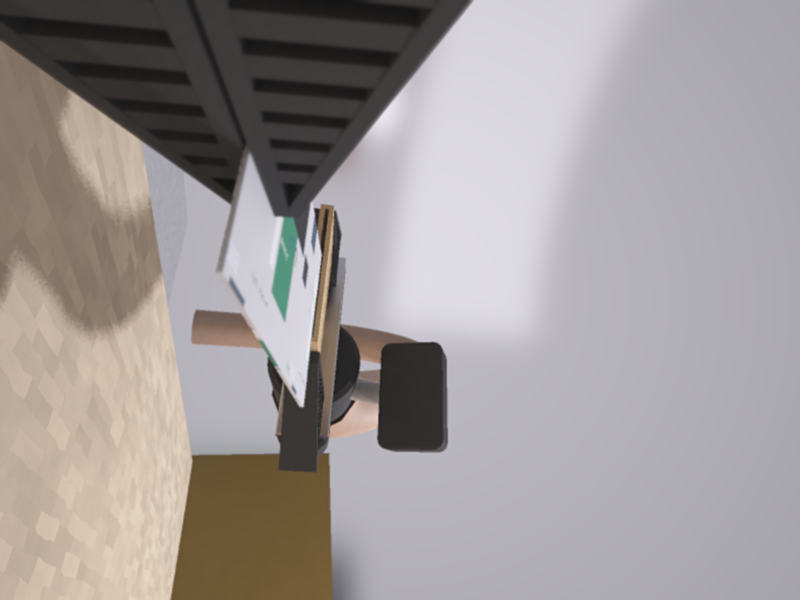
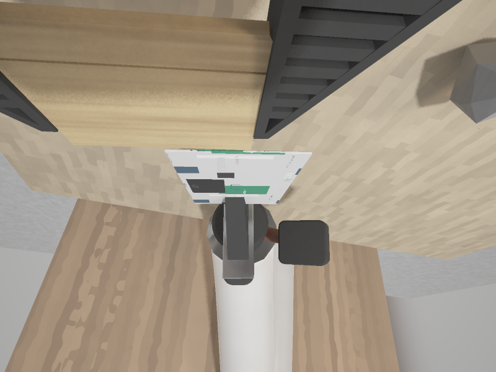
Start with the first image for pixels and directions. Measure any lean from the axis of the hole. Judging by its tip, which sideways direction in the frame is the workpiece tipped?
Right

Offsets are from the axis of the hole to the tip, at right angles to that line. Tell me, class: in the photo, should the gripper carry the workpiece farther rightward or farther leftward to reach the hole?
It should carry it farther rightward.

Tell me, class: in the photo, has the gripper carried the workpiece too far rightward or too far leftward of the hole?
It has carried it too far leftward.

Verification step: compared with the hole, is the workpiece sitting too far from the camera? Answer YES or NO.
NO
